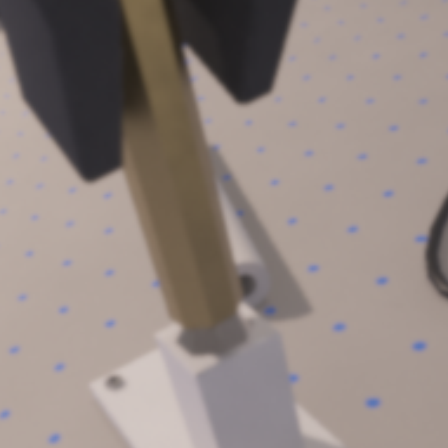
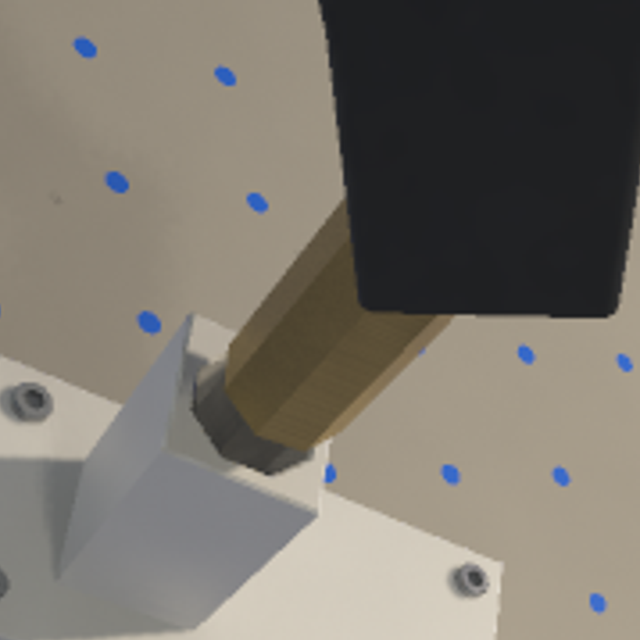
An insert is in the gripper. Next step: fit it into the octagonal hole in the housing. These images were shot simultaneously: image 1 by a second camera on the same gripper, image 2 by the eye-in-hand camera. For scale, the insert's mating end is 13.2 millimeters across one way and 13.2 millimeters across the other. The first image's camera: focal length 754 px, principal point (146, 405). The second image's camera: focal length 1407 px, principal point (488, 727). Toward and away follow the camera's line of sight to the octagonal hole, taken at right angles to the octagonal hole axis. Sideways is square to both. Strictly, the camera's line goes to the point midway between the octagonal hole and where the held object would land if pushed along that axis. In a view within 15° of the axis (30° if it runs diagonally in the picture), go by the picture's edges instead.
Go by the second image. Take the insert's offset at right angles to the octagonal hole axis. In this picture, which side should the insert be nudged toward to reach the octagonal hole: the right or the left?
It should be nudged toward the left.
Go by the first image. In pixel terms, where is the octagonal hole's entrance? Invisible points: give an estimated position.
(214, 331)
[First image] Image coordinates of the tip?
(206, 308)
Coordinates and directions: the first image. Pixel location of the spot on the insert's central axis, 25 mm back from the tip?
(172, 184)
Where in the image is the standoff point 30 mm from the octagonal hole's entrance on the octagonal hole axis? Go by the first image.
(174, 186)
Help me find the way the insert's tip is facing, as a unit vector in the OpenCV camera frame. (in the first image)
[0.28, 0.74, 0.62]
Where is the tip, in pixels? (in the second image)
(283, 391)
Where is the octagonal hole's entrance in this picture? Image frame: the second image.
(256, 412)
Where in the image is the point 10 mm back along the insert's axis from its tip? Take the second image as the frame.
(327, 341)
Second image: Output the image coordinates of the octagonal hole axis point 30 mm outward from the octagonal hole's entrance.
(396, 252)
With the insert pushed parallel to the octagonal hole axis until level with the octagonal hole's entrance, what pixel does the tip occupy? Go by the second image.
(262, 414)
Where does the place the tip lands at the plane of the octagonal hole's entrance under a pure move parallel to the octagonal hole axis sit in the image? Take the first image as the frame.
(212, 330)
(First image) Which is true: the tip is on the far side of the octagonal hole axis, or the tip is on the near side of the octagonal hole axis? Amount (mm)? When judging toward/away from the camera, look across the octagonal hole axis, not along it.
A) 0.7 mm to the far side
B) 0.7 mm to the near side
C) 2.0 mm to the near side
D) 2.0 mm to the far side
A
